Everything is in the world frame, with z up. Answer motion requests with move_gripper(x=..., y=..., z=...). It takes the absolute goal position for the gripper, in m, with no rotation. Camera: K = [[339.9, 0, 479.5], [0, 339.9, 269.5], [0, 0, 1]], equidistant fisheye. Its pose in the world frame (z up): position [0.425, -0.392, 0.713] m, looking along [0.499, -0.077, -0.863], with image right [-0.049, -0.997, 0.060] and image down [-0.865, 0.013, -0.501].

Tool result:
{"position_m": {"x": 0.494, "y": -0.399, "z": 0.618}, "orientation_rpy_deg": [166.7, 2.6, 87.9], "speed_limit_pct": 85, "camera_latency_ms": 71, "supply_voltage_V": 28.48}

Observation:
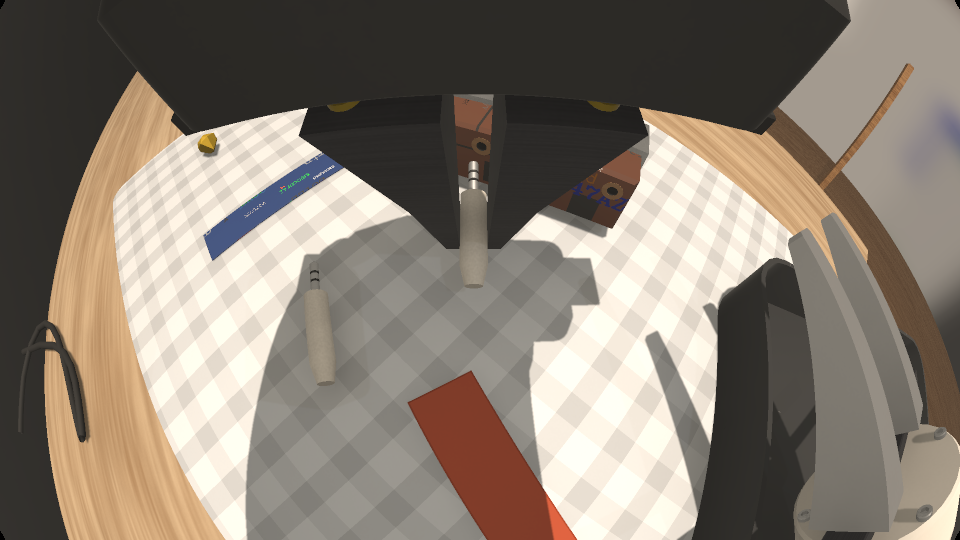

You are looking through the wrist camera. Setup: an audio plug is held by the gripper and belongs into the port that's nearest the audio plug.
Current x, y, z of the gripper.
{"x": 0.494, "y": -0.399, "z": 0.618}
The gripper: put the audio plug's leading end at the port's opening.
move_gripper(x=0.501, y=-0.402, z=0.620)
